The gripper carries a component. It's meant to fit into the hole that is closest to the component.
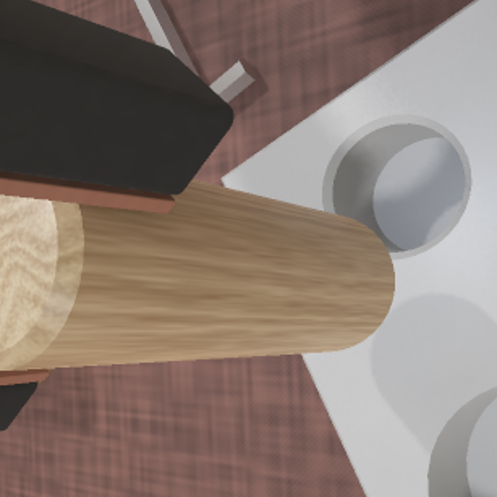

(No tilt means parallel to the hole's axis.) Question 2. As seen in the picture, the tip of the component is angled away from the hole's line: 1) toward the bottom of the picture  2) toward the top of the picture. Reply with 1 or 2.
1

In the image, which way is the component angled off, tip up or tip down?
Tip down

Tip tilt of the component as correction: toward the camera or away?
As correction, the tip should be tilted 2° toward the camera.

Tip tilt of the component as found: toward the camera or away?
As found, the tip is tilted 2° away from the camera.

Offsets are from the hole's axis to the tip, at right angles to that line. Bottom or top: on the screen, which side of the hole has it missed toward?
bottom
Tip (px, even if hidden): x=327, y=283
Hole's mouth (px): x=391, y=187
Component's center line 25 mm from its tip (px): x=269, y=278
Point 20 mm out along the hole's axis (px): x=352, y=178
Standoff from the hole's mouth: 22.6 mm
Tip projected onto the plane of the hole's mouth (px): x=373, y=284
